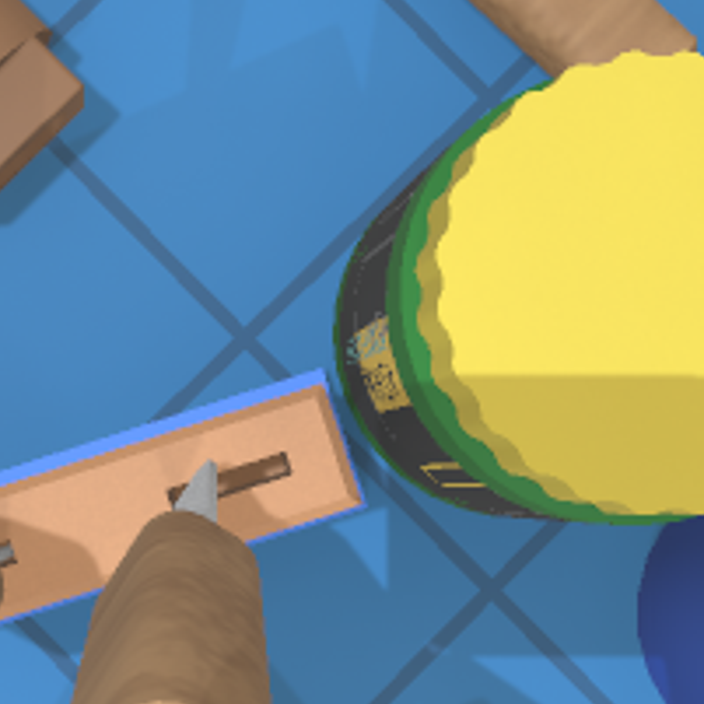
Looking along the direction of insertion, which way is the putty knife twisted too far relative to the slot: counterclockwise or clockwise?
counterclockwise

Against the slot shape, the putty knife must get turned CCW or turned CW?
CW

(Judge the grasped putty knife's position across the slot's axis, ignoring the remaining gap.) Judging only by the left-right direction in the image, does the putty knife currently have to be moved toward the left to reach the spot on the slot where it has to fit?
No

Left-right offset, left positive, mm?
6 mm

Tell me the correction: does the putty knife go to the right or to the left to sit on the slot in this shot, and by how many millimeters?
To the right, 6 millimeters

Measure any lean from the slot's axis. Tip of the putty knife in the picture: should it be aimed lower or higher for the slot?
lower

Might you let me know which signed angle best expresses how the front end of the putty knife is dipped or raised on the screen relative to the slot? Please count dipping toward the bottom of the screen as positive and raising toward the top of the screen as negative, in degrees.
-11.9°

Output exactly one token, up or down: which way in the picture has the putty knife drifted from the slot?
down

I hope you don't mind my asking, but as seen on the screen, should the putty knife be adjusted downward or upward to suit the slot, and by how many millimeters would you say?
Upward, 2 mm

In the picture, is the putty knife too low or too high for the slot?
It's too low in the picture.
